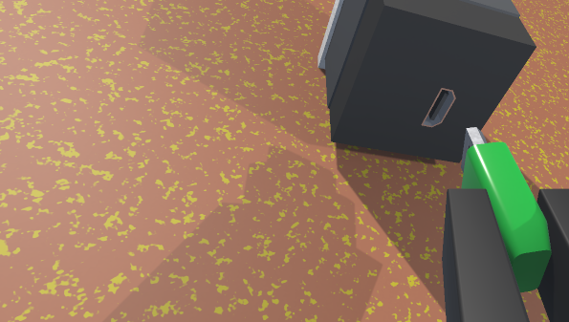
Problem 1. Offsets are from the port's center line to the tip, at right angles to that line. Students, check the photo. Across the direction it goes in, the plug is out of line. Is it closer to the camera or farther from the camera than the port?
Closer

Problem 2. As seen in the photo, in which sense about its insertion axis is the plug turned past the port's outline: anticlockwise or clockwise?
anticlockwise

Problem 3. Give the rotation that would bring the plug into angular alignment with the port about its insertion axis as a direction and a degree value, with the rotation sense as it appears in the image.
clockwise 20 deg

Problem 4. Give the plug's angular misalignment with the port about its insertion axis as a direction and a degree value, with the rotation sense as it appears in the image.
anticlockwise 20 deg

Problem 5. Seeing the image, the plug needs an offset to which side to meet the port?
The left

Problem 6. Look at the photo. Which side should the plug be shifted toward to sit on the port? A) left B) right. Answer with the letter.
A

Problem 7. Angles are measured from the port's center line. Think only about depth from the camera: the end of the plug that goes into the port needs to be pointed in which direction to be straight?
Toward the camera

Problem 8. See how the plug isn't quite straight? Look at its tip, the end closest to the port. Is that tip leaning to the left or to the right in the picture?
Left

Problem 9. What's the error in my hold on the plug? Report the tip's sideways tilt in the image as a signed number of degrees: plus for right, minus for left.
-3°

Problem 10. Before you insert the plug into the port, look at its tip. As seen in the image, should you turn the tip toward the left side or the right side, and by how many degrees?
The right side, 3 degrees
